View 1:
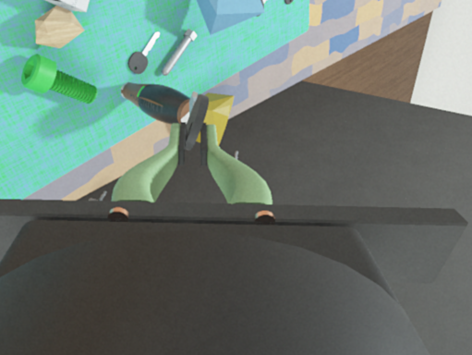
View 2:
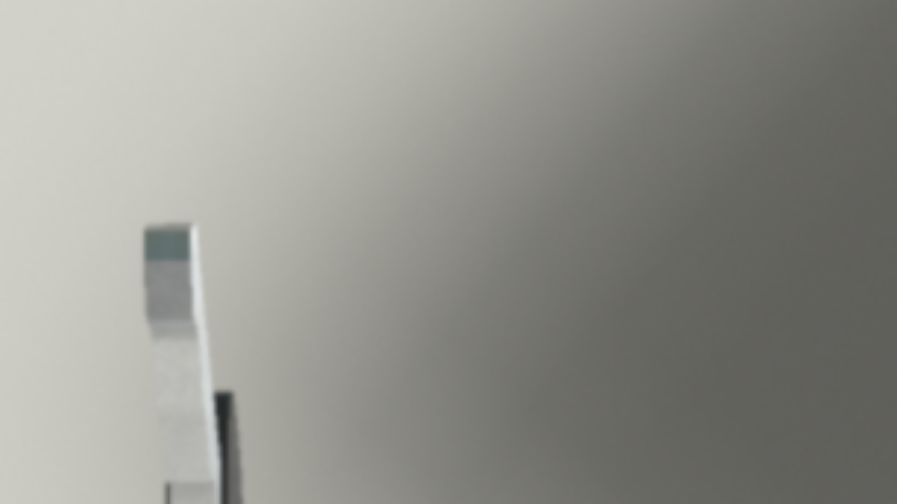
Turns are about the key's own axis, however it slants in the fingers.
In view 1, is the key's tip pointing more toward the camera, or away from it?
away
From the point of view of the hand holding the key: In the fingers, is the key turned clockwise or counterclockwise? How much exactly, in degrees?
20 degrees clockwise
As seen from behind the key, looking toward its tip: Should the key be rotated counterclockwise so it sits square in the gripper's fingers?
yes
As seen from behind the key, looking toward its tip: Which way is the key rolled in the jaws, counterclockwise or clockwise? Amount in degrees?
20 degrees clockwise
